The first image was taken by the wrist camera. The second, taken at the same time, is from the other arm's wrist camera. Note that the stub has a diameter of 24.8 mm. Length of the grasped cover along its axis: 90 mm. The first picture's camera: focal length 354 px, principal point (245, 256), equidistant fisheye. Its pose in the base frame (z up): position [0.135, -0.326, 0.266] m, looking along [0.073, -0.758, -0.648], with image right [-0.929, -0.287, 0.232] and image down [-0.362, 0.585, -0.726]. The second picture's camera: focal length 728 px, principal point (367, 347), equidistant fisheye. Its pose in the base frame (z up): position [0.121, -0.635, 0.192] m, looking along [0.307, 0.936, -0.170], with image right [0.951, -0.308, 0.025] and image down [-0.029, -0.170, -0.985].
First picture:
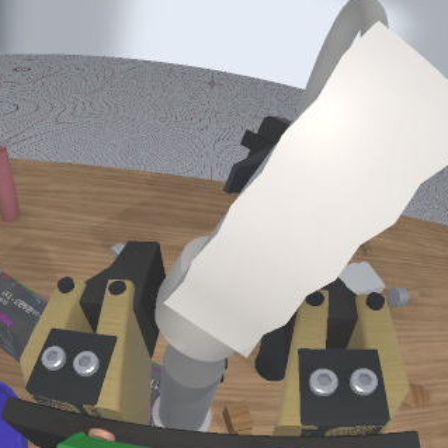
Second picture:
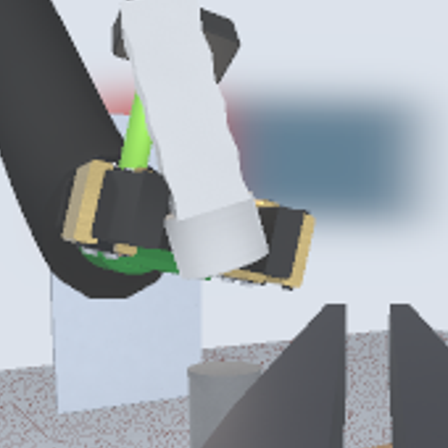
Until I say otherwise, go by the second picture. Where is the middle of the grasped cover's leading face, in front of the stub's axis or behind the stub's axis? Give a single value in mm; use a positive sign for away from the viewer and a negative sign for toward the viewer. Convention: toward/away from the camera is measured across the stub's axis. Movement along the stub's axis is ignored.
6

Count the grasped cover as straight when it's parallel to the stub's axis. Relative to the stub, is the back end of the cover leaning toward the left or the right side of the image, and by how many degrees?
Toward the left side, 17 degrees

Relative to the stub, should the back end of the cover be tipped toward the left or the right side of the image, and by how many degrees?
Toward the right side, 17 degrees

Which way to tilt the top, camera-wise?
Away from the camera.

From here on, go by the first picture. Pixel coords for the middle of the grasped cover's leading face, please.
(198, 317)

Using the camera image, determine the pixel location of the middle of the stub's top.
(194, 360)

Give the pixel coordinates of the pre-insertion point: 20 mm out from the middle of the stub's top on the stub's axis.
(201, 331)

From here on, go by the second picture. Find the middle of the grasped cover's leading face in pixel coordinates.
(224, 263)

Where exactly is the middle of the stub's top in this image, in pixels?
(224, 368)

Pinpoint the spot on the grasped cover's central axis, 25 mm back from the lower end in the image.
(203, 192)

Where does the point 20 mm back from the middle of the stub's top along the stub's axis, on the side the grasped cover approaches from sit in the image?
(224, 308)

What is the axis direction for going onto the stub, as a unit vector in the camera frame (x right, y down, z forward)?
[-0.02, 0.99, 0.17]

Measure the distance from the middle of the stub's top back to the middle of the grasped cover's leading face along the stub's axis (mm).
34

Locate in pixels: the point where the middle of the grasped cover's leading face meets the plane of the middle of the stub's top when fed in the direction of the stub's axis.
(225, 364)

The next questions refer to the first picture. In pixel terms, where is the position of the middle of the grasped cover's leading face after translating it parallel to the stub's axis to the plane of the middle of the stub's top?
(187, 370)
